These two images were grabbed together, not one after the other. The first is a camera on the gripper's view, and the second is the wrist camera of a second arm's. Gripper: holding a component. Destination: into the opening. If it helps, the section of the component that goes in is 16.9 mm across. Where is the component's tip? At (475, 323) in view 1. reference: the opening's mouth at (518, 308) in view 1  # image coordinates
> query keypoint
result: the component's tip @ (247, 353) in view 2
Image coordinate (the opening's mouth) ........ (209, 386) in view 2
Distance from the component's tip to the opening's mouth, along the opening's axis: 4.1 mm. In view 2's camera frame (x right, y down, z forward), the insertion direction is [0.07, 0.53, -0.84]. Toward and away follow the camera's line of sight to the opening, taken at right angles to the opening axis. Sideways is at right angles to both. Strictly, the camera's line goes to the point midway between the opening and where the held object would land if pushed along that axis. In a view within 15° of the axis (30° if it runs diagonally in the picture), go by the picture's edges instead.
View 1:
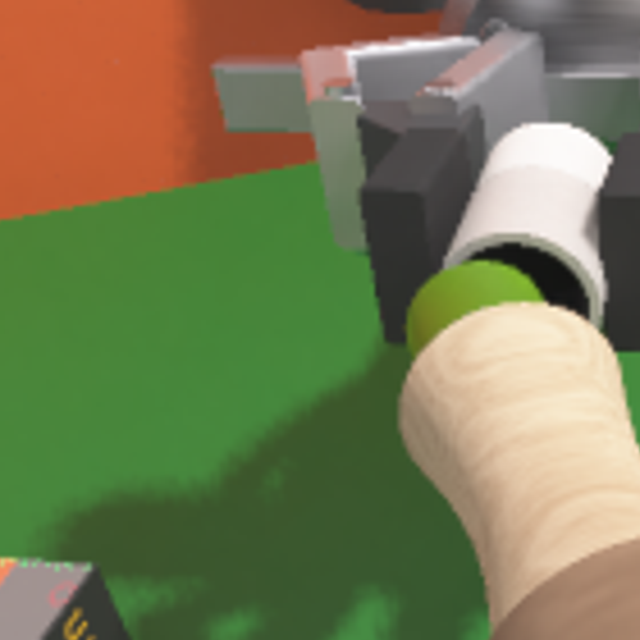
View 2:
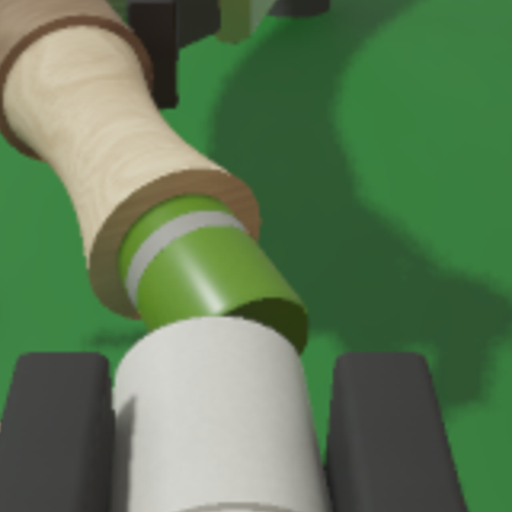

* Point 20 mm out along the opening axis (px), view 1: (493, 394)
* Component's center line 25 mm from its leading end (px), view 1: (524, 427)
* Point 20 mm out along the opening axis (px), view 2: (200, 265)
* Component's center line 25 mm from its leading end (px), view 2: (164, 227)
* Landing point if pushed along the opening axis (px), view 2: (251, 382)
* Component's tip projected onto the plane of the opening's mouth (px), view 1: (481, 307)

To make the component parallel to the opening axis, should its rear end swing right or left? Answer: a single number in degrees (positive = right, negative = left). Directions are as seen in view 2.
21

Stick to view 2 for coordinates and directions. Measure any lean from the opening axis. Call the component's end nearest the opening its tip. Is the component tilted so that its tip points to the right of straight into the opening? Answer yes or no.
yes

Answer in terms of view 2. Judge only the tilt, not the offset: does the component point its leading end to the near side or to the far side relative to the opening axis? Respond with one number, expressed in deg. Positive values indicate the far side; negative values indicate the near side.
3

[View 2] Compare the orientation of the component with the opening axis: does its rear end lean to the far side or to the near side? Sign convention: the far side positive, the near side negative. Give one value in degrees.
-3

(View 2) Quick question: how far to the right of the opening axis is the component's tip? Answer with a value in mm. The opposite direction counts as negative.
4.6

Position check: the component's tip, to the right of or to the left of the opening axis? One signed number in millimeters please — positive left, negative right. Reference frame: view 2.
-4.6

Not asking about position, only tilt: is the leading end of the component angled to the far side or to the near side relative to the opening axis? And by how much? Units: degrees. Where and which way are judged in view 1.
Far side, 8°

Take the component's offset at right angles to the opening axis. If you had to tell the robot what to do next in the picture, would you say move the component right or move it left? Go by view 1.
I'd say move it right.

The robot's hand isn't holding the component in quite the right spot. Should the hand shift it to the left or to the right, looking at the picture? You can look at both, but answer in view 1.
It should shift it to the right.
